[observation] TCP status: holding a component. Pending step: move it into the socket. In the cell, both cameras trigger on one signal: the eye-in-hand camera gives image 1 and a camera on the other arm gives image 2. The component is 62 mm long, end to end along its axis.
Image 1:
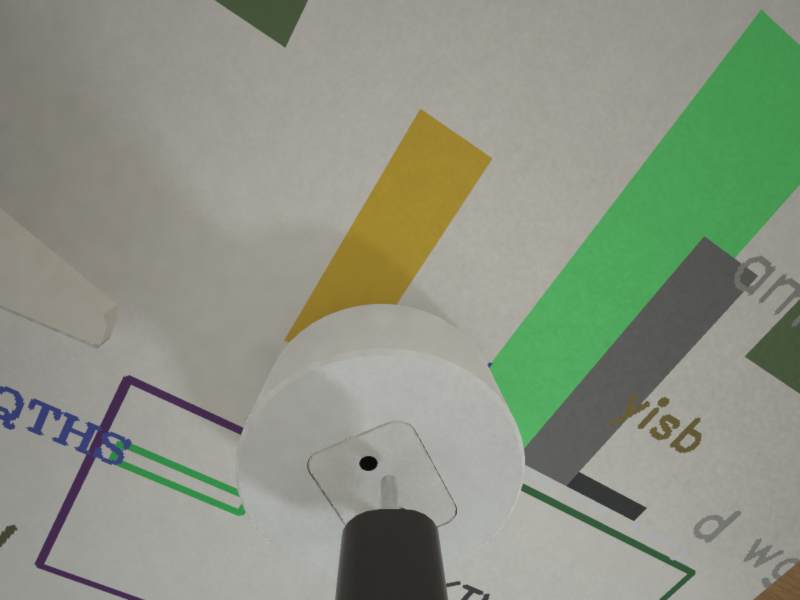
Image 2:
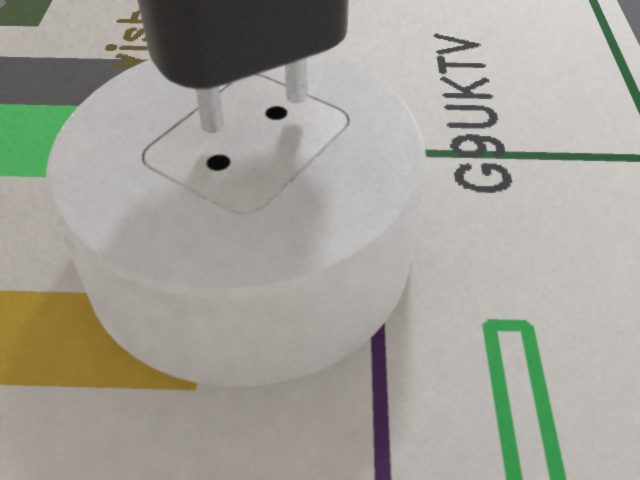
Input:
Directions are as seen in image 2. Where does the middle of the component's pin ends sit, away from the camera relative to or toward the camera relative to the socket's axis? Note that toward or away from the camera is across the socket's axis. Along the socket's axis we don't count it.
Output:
away

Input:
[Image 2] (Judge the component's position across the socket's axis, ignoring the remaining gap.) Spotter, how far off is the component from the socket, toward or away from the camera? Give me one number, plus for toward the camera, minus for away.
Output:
-2.1 mm

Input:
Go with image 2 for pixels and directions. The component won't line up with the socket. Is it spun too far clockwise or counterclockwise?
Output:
It's spun 25.1° too far clockwise.

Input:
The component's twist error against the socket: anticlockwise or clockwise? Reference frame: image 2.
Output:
The twist error is clockwise.

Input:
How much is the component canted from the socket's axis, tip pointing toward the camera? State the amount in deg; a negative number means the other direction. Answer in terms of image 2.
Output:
-0.5
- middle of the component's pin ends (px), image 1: (389, 510)
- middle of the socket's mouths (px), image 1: (384, 489)
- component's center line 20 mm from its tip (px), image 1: (390, 585)
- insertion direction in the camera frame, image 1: [-0.04, -0.33, 0.94]
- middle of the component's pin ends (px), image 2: (255, 112)
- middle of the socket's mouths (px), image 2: (248, 136)
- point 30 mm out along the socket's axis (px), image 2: (235, 2)
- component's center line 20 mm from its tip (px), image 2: (248, 25)
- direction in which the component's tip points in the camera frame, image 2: [-0.01, 0.65, 0.76]
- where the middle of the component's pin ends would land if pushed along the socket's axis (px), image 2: (257, 129)
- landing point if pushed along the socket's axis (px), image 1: (388, 497)

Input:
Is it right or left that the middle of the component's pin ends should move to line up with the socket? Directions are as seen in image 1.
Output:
left

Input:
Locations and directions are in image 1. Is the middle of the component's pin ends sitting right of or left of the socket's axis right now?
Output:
right
